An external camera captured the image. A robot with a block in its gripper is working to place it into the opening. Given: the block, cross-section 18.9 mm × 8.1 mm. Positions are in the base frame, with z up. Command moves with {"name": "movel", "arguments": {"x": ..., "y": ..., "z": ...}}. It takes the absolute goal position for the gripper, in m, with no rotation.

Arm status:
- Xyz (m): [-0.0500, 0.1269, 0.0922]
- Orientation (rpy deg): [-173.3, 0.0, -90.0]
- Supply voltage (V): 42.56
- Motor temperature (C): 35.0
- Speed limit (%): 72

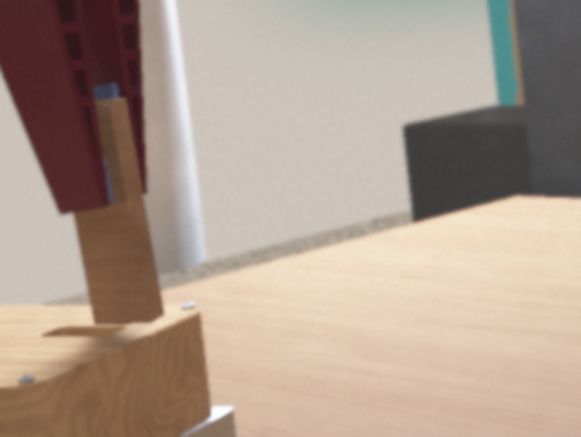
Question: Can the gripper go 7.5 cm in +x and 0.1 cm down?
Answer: {"name": "movel", "arguments": {"x": 0.0250, "y": 0.1269, "z": 0.0912}}
